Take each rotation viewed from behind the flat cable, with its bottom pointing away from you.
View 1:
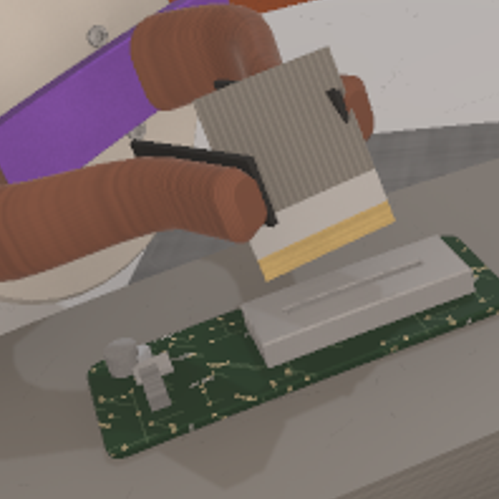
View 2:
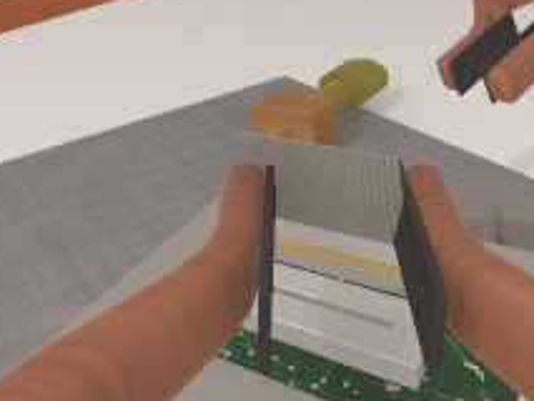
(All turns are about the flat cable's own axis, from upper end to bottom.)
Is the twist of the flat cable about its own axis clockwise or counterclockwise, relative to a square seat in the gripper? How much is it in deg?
Clockwise, 22°
